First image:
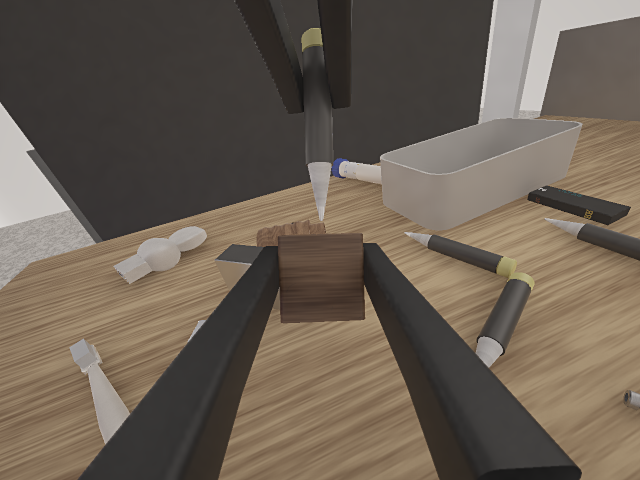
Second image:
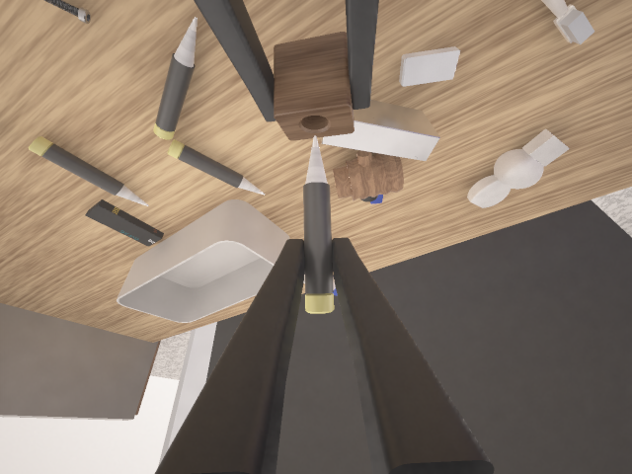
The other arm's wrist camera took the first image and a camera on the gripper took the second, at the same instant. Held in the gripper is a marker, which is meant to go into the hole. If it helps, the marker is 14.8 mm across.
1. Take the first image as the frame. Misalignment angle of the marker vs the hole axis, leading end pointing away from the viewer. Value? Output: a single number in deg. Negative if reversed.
0
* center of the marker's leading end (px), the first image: (321, 220)
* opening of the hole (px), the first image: (321, 233)
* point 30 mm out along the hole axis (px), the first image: (320, 177)
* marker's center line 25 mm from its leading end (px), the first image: (319, 173)
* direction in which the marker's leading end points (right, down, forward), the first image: [0.03, 1.00, 0.02]
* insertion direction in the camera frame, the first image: [0.03, 1.00, 0.02]
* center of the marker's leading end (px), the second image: (315, 136)
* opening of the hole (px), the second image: (314, 124)
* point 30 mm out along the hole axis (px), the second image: (316, 175)
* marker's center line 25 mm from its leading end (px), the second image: (316, 179)
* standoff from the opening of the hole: 0.7 cm
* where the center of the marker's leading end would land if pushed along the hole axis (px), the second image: (314, 124)
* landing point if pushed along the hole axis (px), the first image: (321, 233)
